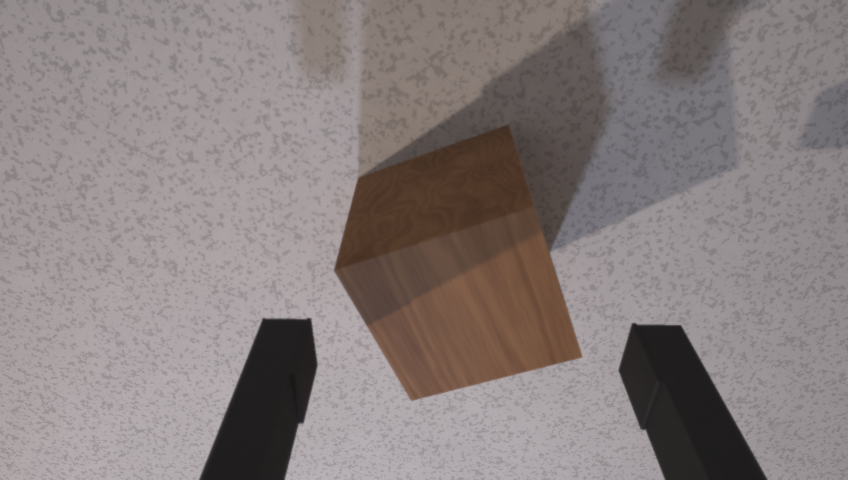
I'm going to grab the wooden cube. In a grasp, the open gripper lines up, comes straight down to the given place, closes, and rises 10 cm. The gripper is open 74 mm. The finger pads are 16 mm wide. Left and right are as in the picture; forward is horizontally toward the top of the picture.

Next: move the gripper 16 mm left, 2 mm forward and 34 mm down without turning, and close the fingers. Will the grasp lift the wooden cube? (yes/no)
no

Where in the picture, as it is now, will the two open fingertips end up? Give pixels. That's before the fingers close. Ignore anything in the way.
(281, 254) and (536, 258)

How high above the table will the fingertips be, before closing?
18 mm

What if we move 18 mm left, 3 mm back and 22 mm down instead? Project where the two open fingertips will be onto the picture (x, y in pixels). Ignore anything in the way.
(265, 293) and (533, 298)
